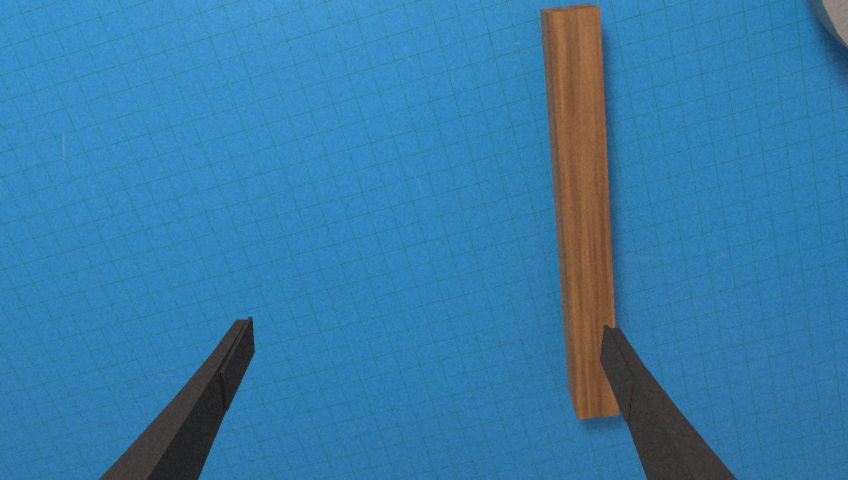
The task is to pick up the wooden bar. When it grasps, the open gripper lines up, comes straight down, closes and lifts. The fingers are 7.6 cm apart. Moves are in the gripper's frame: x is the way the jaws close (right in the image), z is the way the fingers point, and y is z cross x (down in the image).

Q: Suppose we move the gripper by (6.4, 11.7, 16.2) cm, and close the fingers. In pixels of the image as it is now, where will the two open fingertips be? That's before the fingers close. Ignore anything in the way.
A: (481, 397) and (641, 401)

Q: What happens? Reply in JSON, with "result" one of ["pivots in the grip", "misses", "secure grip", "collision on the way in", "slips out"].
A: {"result": "secure grip"}

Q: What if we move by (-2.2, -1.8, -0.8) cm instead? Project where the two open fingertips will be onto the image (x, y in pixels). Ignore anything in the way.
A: (130, 272) and (510, 281)

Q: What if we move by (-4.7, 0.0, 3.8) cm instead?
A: (109, 263) and (394, 270)

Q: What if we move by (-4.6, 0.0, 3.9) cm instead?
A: (114, 262) and (398, 269)

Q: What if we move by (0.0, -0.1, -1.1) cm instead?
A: (241, 352) and (613, 361)

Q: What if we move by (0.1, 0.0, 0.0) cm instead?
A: (259, 334) and (607, 342)

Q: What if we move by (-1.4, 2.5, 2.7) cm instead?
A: (229, 369) and (517, 375)

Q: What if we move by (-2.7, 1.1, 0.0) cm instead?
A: (136, 375) and (475, 383)

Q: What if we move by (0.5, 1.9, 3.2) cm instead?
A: (302, 342) and (587, 349)
